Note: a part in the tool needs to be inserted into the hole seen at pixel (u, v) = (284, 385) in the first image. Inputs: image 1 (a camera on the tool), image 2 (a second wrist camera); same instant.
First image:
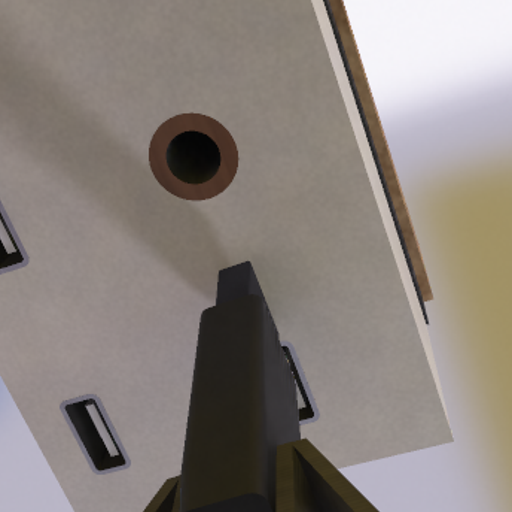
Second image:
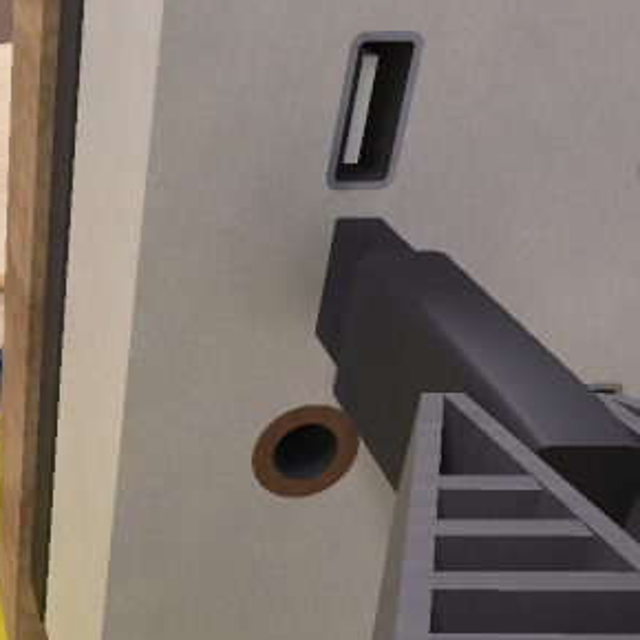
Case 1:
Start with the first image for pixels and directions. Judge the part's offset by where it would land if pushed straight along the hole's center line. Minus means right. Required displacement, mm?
-6.5 mm
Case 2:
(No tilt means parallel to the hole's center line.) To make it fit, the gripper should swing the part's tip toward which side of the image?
Right
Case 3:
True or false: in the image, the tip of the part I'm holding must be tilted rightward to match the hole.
True
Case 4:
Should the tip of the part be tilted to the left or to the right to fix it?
The tip should be tilted to the right.
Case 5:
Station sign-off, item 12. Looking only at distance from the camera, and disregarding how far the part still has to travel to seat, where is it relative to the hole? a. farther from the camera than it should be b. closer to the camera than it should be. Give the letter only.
b
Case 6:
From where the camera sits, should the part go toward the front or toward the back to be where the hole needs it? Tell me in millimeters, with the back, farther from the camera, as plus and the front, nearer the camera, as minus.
+13.5 mm
